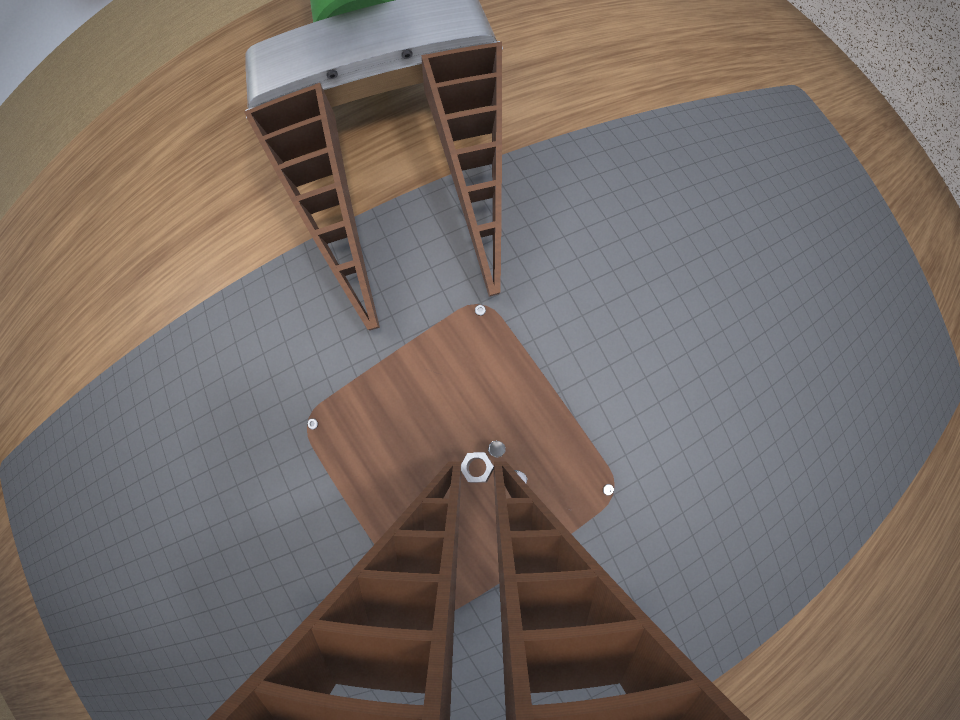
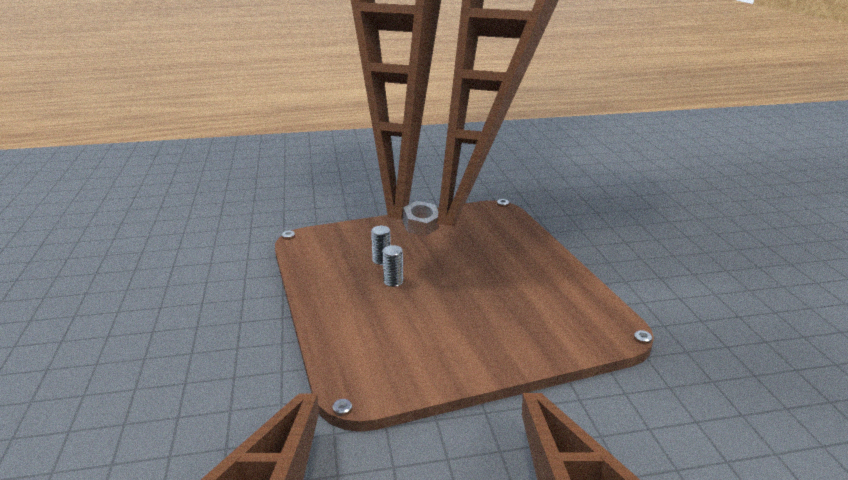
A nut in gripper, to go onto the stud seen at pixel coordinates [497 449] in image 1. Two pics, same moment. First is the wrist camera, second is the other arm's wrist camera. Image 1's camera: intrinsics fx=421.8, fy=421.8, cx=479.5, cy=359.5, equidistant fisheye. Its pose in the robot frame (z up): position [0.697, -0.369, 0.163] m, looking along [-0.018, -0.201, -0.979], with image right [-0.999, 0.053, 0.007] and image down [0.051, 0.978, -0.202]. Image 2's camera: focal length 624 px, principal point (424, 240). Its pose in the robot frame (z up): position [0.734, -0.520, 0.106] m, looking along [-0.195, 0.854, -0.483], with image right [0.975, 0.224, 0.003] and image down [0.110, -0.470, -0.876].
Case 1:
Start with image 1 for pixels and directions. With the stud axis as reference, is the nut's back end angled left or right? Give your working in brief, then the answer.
Leading end at (478, 468)
10 mm back along its center line: (474, 465)
If it were straight, that would be at (478, 470)
The difference has a component of 4.3 px left
At about 3.21 px/mm, that's 4.3 / 3.21 = 1.3 mm
Its back end leans asin(1.3 / 10) = 7° that way, so its leading end points right
So: Left

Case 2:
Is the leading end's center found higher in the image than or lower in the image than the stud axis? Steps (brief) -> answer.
Leading end at (478, 468), stud at (497, 449)
Gap along the axis ≈ 5.8 mm
Pushed straight on, it lands at (478, 467)
Its miss has a component of 18.5 px down in the image
Scale that way ≈ 2.84 px/mm
Offset = 18.5 / 2.84 = 6.5 mm
So: Lower

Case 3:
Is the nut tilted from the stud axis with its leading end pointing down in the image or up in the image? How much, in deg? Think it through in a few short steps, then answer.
Leading end at (478, 468)
10 mm back along its center line: (474, 465)
If it were straight, that would be at (478, 470)
The difference has a component of 4.4 px up in the image
At about 3.17 px/mm, that's 4.4 / 3.17 = 1.4 mm
Its back end leans asin(1.4 / 10) = 8° that way, so its leading end points down in the image
So: Down, 8°
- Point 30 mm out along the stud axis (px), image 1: (502, 449)
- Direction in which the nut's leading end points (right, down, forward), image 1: [0.13, 0.34, 0.93]
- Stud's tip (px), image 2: (392, 249)
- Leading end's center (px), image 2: (420, 225)
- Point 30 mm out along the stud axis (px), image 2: (390, 153)
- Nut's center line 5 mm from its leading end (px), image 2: (421, 211)
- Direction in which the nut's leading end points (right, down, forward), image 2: [-0.09, 0.78, 0.62]
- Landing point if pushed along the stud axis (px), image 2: (420, 242)

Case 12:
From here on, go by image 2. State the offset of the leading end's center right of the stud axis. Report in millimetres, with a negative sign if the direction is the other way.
8.3

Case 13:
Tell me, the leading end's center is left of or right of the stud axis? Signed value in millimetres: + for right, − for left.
8.3
